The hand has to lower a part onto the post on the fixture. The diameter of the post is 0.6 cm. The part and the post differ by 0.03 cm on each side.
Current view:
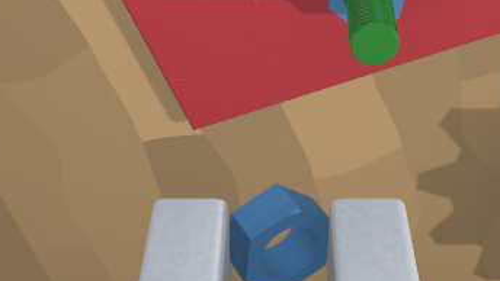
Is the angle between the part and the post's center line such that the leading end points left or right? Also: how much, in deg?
28° left
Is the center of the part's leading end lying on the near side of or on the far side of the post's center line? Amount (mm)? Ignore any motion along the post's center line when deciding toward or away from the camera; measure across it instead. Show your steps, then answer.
Leading end at [268, 224], post at [374, 44]
Gap along the axis ≈ 20.0 mm
Pushed straight on, it lands at [274, 120]
Its miss has a component of 72.2 px to the far side
Scale that way ≈ 6.99 px/mm
Offset = 72.2 / 6.99 = 10.3 mm
Answer: 10.3 mm to the far side
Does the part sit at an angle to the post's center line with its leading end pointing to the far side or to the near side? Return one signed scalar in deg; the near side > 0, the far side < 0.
0
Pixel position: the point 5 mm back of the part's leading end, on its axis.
[289, 252]
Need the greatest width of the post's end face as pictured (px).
49
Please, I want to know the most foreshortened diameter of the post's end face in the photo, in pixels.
43
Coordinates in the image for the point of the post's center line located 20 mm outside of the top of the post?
[387, 143]
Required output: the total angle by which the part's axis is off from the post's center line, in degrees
28
